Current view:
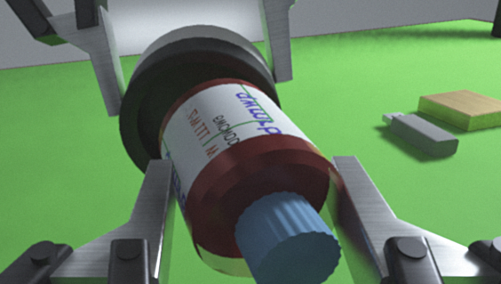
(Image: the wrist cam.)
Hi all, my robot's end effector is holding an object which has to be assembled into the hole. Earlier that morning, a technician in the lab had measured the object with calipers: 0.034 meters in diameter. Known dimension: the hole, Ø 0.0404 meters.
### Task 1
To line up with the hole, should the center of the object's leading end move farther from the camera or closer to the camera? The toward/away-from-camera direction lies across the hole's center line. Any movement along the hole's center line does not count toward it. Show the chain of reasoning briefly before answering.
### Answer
Leading end at [216, 133], hole at [200, 130]
Gap along the axis ≈ 12.0 mm
Pushed straight in, it lands at [215, 113]
Its miss has a component of 17.0 px closer to the camera
Scale that way ≈ 2.86 px/mm
Offset = 17.0 / 2.86 = 5.9 mm
Answer: Farther
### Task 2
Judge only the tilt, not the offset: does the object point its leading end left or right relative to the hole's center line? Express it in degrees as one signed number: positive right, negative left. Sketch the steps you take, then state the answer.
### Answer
Leading end at [216, 133]
50 mm back along its center line: [292, 256]
If it were straight, that would be at [220, 266]
The difference has a component of 73.1 px right
At about 5.31 px/mm, that's 73.1 / 5.31 = 13.8 mm
Its rear end leans asin(13.8 / 50) = 16° that way, so its leading end points left
Answer: -16
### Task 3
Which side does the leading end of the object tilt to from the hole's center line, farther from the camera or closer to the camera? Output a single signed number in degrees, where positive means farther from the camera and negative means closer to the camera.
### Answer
1
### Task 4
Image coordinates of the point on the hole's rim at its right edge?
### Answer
[264, 130]
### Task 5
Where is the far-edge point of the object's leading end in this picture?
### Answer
[216, 176]
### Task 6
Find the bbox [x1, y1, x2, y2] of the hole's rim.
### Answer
[136, 69, 264, 181]
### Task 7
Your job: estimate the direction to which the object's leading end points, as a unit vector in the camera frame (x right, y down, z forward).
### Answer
[-0.23, -0.54, 0.81]
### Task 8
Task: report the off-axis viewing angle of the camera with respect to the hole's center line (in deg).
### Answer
30
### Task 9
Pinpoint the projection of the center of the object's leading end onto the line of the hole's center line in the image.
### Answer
[199, 151]
